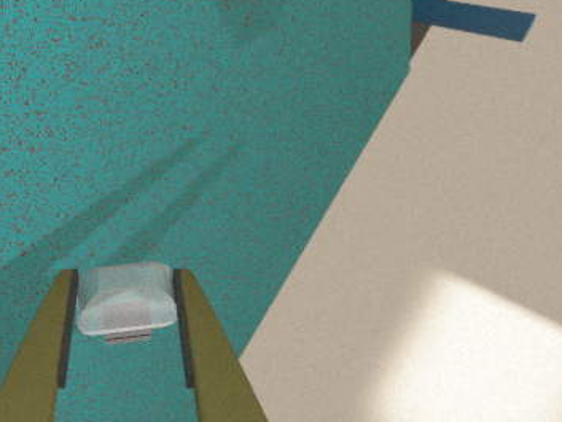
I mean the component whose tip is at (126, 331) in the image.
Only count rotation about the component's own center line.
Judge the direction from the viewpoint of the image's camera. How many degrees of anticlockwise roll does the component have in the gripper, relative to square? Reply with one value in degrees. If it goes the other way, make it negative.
+7
